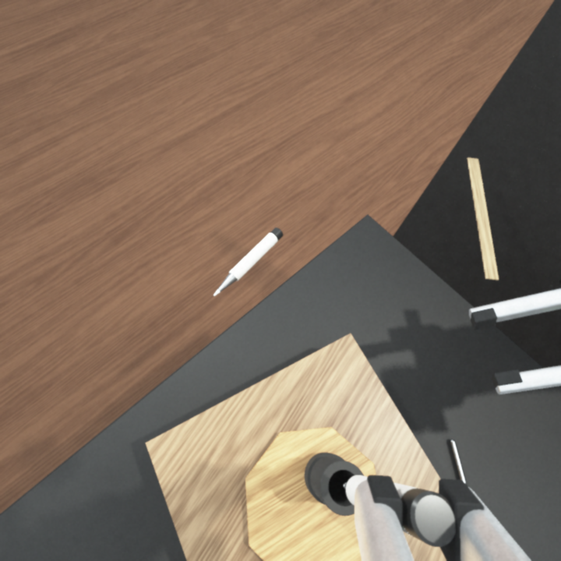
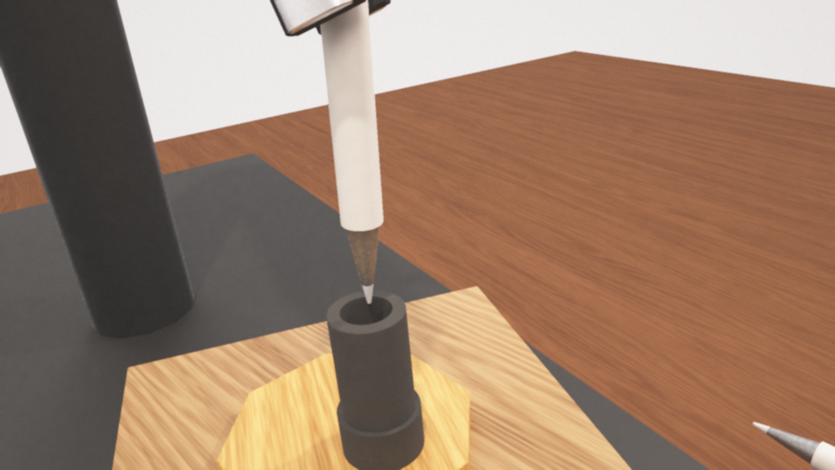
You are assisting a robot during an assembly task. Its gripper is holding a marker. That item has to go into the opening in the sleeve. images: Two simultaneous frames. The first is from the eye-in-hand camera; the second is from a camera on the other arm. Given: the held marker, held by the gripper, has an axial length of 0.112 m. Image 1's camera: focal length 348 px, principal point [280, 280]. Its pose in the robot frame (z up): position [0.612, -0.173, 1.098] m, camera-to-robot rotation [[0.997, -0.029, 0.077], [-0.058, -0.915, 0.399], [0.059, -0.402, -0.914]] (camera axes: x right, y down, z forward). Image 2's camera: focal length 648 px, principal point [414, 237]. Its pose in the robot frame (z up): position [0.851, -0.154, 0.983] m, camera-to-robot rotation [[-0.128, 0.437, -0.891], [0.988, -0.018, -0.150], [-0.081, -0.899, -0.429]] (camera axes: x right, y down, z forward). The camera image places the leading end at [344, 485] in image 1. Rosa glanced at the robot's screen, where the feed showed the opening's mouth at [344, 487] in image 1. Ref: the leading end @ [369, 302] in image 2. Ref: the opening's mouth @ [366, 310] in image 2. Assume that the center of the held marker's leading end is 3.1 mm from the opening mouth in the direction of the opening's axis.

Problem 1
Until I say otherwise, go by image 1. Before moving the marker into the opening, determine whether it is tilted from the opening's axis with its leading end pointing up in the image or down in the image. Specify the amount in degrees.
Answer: 2° down
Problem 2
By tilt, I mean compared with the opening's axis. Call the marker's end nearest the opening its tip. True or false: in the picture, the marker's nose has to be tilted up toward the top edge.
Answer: True
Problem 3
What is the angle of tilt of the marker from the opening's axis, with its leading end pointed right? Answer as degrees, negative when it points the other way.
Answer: -1
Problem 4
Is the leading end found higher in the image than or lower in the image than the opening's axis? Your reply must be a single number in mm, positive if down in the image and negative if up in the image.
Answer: -1.5
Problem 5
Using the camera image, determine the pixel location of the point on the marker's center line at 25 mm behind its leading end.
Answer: [356, 489]
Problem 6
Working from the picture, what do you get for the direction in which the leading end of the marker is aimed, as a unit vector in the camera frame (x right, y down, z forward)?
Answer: [-0.07, 0.44, 0.90]
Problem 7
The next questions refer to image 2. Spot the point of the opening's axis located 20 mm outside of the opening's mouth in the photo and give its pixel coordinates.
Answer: [359, 259]
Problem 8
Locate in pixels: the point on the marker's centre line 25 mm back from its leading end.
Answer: [363, 238]
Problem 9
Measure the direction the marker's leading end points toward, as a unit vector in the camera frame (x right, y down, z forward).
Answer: [0.04, 0.89, 0.45]
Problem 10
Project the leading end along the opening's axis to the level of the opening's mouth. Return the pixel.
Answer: [370, 310]
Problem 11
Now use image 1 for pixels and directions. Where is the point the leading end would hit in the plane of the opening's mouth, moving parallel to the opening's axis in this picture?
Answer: [343, 484]
